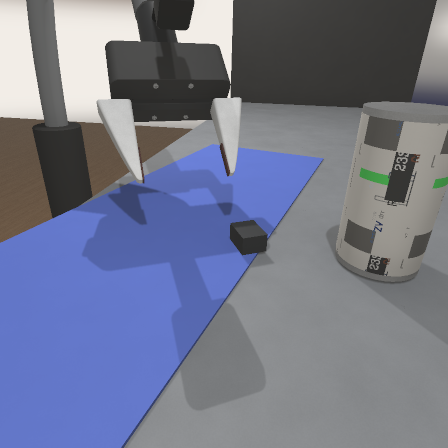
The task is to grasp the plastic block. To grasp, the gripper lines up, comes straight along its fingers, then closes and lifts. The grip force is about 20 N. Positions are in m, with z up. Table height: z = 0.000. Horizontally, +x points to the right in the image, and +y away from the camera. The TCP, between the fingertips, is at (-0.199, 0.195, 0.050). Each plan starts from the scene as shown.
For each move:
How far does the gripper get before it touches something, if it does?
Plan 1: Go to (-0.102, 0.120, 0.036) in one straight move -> About 0.110 m
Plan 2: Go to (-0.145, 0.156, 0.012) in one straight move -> All the way
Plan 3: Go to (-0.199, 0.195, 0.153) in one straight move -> All the way
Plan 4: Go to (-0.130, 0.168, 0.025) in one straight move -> All the way
